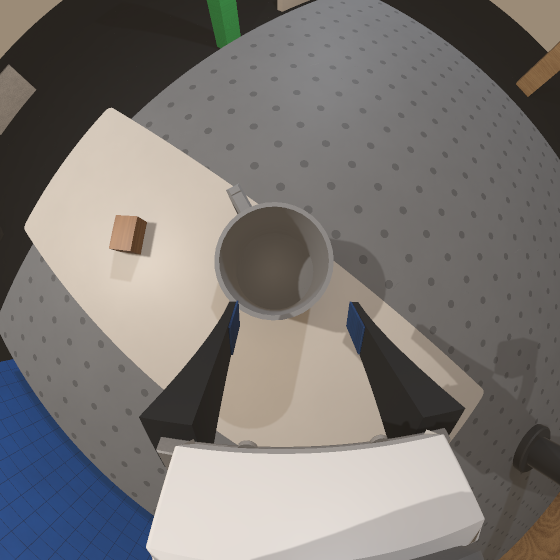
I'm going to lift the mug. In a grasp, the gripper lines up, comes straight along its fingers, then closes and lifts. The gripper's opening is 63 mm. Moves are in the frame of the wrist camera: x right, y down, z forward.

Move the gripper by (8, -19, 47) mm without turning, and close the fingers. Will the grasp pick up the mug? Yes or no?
Yes

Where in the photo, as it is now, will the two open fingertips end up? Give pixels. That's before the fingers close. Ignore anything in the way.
(259, 280) and (342, 281)

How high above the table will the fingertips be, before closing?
74 mm

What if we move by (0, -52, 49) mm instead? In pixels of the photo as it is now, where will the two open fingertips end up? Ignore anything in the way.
(248, 236) and (331, 237)

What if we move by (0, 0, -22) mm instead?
(232, 318) and (358, 319)
